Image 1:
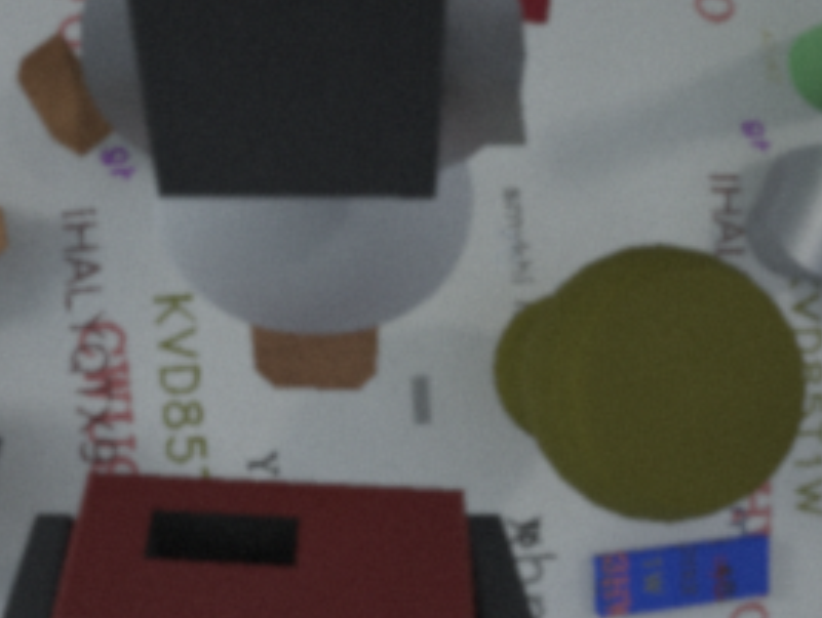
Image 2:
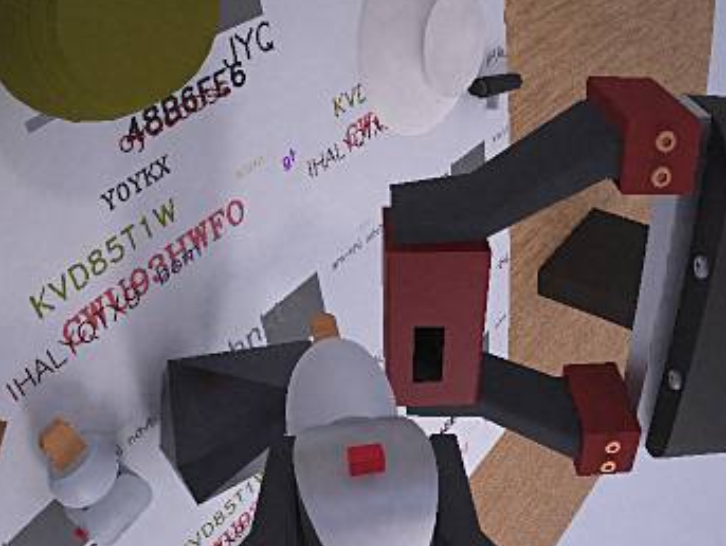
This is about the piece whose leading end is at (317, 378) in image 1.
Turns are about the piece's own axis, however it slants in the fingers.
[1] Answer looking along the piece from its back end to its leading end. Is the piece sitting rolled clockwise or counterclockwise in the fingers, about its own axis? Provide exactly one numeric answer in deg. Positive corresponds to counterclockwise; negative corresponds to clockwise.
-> 0
